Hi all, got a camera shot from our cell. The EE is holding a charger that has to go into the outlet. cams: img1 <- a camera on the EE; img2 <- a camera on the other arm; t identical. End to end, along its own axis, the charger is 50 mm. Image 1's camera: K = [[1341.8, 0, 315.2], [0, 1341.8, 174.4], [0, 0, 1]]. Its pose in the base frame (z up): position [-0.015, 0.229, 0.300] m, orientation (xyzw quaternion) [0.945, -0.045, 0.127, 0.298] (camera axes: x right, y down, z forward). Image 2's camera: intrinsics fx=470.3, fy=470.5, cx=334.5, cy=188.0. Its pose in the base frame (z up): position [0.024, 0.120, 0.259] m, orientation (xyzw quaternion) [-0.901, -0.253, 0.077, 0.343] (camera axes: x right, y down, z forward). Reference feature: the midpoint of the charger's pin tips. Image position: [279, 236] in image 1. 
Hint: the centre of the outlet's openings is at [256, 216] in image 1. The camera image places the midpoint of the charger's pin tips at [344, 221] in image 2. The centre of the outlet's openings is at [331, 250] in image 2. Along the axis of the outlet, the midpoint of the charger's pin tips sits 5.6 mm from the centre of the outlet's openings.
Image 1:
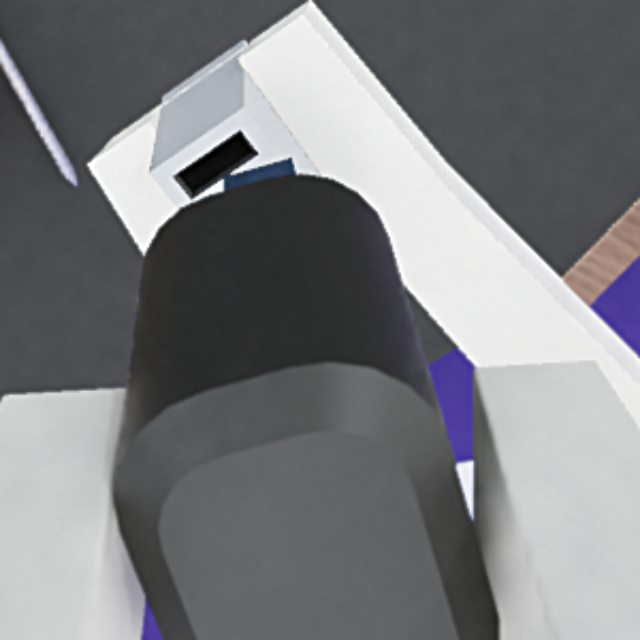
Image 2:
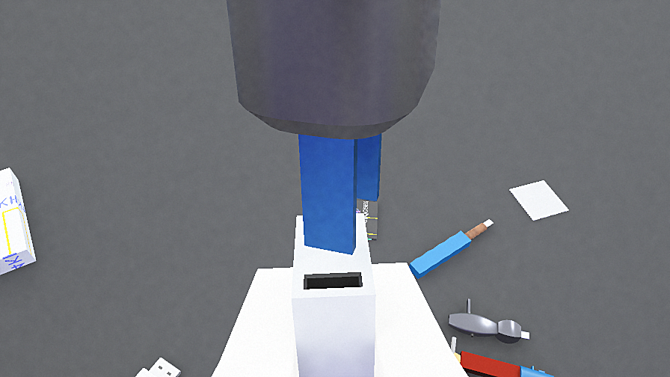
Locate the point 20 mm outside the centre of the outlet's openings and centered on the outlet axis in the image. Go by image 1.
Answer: [258, 316]
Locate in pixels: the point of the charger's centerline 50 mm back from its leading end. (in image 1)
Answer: [318, 606]
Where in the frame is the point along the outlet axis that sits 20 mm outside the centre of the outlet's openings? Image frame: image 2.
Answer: [326, 121]
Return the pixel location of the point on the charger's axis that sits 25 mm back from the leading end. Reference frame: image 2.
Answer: [344, 33]
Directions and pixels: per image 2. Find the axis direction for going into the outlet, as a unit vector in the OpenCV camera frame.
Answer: [0.03, 0.86, 0.51]
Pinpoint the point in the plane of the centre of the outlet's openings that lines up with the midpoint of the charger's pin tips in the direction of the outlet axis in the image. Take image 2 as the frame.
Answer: [345, 253]
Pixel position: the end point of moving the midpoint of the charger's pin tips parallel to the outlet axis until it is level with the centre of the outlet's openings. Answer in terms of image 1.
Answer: [278, 211]
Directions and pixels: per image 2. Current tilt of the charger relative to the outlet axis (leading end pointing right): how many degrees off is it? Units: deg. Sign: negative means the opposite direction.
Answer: -1
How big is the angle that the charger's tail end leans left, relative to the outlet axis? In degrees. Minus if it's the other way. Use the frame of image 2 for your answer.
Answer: -1
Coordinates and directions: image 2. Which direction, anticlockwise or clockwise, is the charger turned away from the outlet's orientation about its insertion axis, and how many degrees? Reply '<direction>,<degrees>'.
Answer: clockwise,20
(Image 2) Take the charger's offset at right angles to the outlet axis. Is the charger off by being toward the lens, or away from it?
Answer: Toward the lens, 0.8 mm.
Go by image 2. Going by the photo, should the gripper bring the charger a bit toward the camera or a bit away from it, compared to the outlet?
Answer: A bit away from the camera, 0.8 mm.
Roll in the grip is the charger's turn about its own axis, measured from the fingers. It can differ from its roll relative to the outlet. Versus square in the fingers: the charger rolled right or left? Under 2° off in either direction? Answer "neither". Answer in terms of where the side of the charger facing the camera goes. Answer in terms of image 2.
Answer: Right
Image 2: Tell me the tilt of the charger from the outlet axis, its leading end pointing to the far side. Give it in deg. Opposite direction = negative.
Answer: 0
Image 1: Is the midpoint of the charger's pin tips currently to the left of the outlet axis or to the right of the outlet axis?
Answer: Right
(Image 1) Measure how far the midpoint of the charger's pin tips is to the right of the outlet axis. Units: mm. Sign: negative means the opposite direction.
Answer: 2.0
